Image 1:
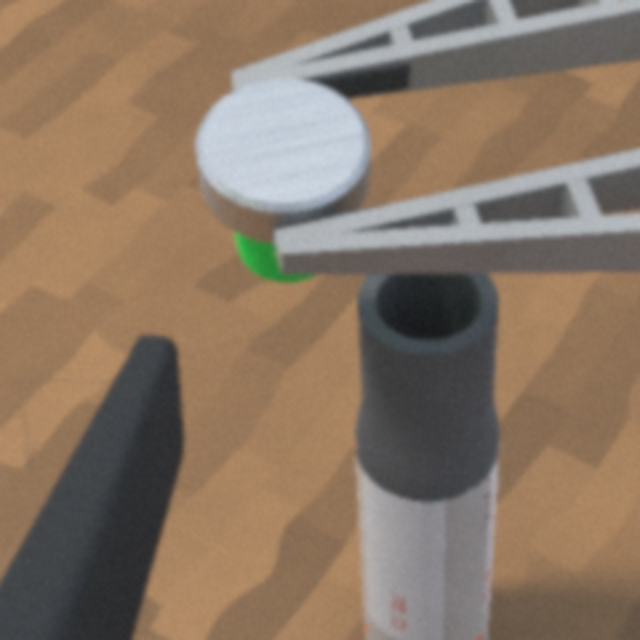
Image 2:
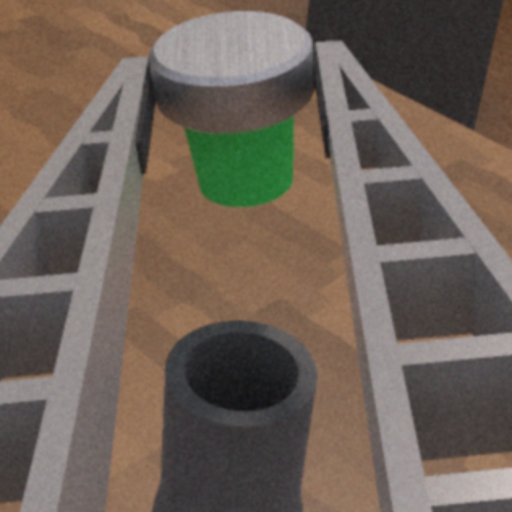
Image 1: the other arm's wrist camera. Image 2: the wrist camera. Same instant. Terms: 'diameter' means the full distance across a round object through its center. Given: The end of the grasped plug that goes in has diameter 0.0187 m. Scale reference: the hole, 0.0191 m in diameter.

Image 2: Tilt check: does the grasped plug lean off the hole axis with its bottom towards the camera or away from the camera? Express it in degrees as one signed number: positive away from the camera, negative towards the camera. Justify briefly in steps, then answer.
Bottom at (246, 180)
20 mm back along its center line: (234, 77)
If it were straight, that would be at (255, 77)
The difference has a component of 0.7 px towards the camera
At about 2.77 px/mm, that's 0.7 / 2.77 = 0.3 mm
Its upper end leans asin(0.3 / 20) = 1° that way, so its bottom points away from the camera
Answer: 1

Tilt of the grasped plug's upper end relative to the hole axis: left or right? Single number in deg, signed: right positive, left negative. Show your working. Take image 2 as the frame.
Bottom at (246, 180)
20 mm back along its center line: (234, 77)
If it were straight, that would be at (255, 77)
The difference has a component of 21.2 px left
At about 6.15 px/mm, that's 21.2 / 6.15 = 3.4 mm
Its upper end leans asin(3.4 / 20) = 10° that way, so its bottom points right
Answer: -10

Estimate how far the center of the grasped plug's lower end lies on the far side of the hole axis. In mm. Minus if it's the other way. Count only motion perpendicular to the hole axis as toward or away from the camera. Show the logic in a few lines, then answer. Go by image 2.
Image 2: bottom at (246, 180), hole at (242, 370)
Image 1: bottom at (288, 241), hole at (428, 300)
Let g be the gap along the axis, d the offset away from image 2's camera, and s the offset to the right in image 2
s ≈ -2.1 mm
In image 2 it looks 32.5 mm out along the axis: 0.73 g + 0.68 d + 0.01 s = 32.5
In image 1 it looks -23.1 mm across the axis (right is positive): -0.98 d - 0.22 s = -23.1
Solving: g = 22.2 mm, d = 24.0 mm
Answer: 24.0

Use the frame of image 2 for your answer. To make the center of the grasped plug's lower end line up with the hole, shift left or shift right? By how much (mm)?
2.1 mm right
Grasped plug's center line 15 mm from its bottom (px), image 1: (285, 185)
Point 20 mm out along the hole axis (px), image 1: (428, 219)
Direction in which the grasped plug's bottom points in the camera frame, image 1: [-0.08, 0.59, 0.81]
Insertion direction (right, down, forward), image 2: [-0.12, 0.82, 0.55]
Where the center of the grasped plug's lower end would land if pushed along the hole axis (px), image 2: (238, 279)
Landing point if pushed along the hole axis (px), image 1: (295, 330)

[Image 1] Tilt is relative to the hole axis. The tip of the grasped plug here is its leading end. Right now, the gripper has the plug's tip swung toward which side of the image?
Left

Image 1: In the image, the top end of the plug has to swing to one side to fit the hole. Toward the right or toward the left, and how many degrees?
Toward the left, 2°
